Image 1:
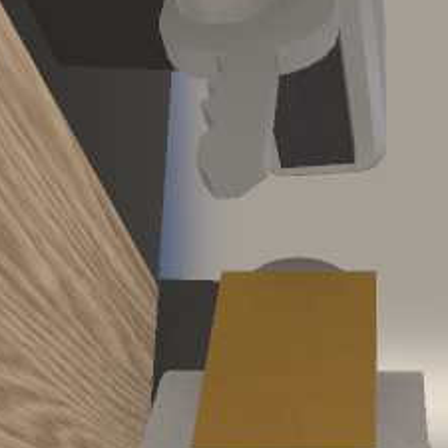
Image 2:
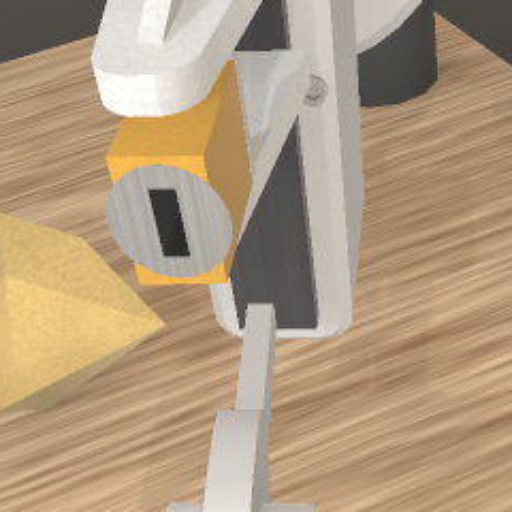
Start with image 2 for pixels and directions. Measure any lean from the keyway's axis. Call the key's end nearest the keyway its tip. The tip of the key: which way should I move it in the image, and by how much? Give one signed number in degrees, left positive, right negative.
-3°
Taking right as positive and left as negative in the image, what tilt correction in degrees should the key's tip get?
3°
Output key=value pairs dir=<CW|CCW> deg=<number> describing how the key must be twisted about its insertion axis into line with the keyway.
dir=CCW deg=5
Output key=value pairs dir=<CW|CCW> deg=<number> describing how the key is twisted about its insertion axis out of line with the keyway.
dir=CW deg=5
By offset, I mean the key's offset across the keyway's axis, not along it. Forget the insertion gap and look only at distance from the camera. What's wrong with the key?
Too far from the camera.
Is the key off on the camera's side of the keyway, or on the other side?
the other side
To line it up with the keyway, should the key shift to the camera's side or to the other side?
the camera's side
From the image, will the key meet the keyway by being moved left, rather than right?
Yes
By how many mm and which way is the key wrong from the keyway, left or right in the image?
12.6 mm right
